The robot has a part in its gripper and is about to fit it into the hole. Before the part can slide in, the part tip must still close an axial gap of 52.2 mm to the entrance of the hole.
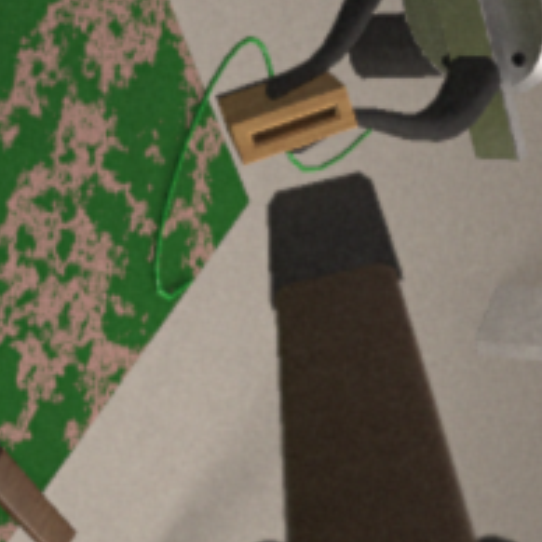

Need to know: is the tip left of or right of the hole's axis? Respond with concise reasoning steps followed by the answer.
Tip at (318, 183), hole at (294, 125)
Gap along the axis ≈ 52.2 mm
Pushed straight in, it lands at (277, 124)
Its miss has a component of 17.5 px left
Scale that way ≈ 3.87 px/mm
Offset = 17.5 / 3.87 = 4.5 mm
=> Left

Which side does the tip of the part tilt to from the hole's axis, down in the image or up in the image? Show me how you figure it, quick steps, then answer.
Tip at (318, 183)
50 mm back along its center line: (336, 290)
If it were straight, that would be at (381, 273)
The difference has a component of 15.2 px down in the image
At about 5.84 px/mm, that's 15.2 / 5.84 = 2.6 mm
Its back end leans asin(2.6 / 50) = 3° that way, so its tip points up in the image
=> Up

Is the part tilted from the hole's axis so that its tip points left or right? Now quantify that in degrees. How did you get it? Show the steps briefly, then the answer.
Tip at (318, 183)
50 mm back along its center line: (336, 290)
If it were straight, that would be at (381, 273)
The difference has a component of 43.3 px left
At about 6.16 px/mm, that's 43.3 / 6.16 = 7.0 mm
Its back end leans asin(7.0 / 50) = 8° that way, so its tip points right
=> Right, 8 degrees

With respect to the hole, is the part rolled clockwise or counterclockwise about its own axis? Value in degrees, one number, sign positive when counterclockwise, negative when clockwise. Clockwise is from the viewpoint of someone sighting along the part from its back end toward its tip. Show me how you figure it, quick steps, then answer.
Across its tip, its midline runs from (276, 193) to (360, 173)
Matched to the hole, that would run from (276, 195) to (359, 170)
So it's rolled about 3° clockwise
=> -3

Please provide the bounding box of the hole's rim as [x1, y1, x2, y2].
[251, 106, 337, 145]

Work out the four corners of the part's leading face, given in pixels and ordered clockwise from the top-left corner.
(275, 191), (359, 171), (360, 174), (276, 194)

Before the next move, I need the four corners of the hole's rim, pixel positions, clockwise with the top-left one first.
(251, 135), (334, 106), (337, 116), (254, 145)
